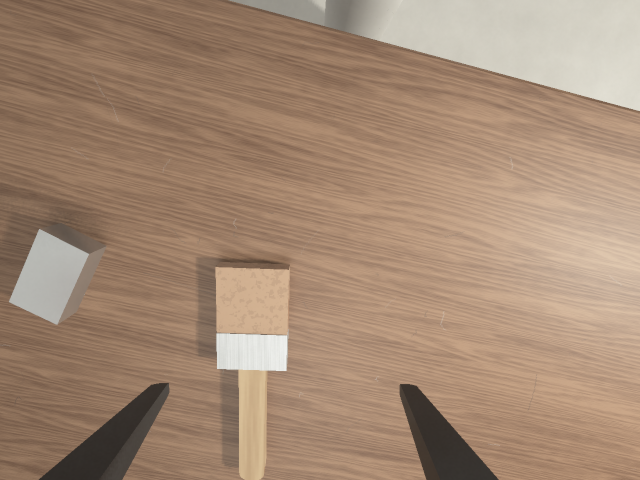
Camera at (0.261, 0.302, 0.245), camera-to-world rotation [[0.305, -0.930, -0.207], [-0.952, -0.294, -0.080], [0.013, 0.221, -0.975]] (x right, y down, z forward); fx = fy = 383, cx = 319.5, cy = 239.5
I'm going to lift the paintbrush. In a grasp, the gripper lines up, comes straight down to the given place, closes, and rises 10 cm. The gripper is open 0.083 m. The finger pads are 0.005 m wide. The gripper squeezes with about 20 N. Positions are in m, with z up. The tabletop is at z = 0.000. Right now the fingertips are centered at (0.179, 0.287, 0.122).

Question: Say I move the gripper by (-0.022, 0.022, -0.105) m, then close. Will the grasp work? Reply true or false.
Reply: false

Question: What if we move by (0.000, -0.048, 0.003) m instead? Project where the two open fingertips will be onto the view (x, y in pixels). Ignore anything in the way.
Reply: (295, 427) and (523, 427)

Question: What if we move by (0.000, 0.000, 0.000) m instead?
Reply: (169, 388) and (399, 389)

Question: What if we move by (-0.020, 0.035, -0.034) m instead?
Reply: (109, 359) and (294, 360)

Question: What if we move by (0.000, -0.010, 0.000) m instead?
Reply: (196, 394) and (425, 395)

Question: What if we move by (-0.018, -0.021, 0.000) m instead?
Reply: (213, 443) and (434, 444)

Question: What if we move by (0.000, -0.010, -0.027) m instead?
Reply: (214, 356) and (406, 356)

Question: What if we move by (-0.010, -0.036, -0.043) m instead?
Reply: (270, 371) and (442, 372)
